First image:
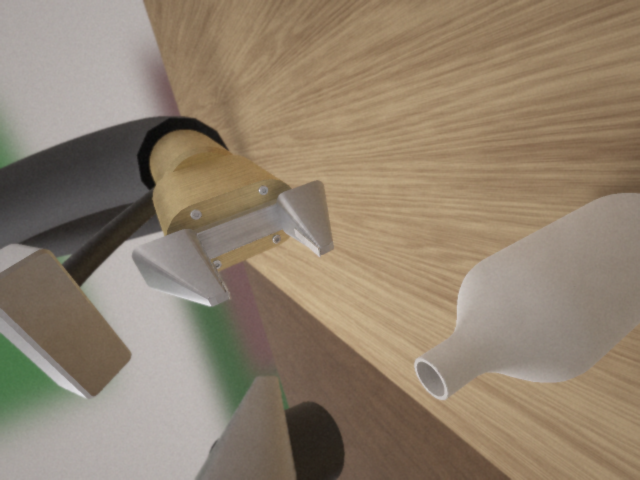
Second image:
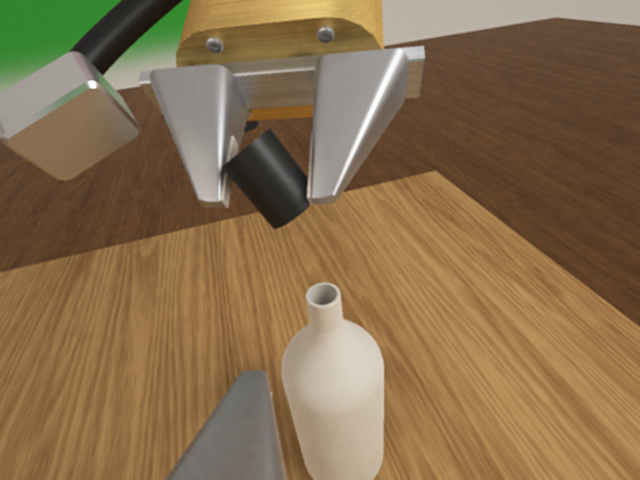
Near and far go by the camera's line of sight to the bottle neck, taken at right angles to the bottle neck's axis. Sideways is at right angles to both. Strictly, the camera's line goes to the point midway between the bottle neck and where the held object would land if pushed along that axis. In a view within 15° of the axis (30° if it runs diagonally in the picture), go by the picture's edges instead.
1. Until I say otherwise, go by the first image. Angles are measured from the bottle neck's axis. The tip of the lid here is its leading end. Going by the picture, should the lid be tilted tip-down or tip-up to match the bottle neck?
tip-up

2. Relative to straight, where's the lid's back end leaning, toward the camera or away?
It's leaning toward the camera.

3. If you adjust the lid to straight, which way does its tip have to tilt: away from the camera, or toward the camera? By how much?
Toward the camera, 33.7 degrees

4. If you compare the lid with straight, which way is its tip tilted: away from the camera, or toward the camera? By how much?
Away from the camera, 33.7 degrees

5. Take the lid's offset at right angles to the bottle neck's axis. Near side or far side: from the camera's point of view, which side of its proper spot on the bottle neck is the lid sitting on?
Near side

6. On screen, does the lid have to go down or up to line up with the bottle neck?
Down

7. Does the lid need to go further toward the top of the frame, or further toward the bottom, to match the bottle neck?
Further toward the bottom

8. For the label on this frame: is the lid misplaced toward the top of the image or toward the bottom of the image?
Top
